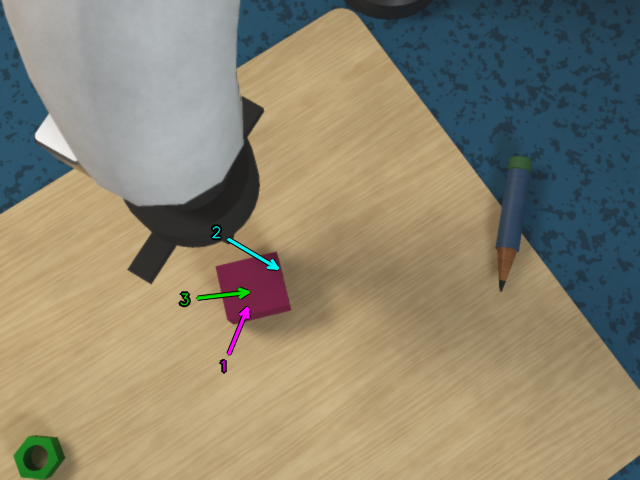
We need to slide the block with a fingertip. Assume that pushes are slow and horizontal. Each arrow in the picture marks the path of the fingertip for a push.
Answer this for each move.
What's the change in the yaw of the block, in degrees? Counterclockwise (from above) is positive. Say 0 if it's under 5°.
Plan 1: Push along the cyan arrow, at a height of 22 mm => -27
